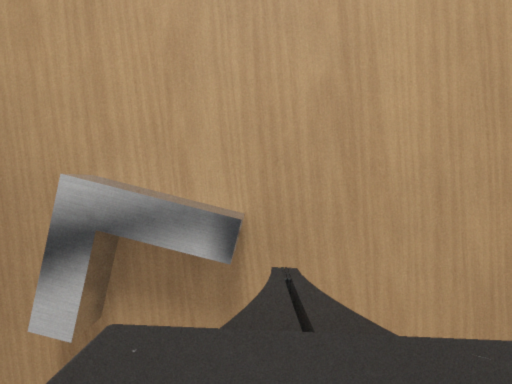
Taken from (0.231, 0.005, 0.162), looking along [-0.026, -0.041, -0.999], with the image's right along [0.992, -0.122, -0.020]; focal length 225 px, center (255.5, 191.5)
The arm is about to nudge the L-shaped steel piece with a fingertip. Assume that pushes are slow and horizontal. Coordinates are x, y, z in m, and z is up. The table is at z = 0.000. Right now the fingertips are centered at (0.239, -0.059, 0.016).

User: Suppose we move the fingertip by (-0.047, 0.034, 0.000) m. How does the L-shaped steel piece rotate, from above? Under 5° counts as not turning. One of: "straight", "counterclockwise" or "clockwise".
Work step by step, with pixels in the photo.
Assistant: The push goes from (283, 276) to (206, 233).
In the photo, it goes mostly left.
The center of mass is at (125, 238).
The push's line passes above the center of mass.
Pushing left, above the center of mass, turns it counterclockwise.
Answer: counterclockwise

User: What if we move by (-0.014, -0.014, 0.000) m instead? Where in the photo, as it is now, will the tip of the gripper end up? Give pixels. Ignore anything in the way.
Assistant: (264, 299)

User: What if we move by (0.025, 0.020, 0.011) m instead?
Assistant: (322, 247)
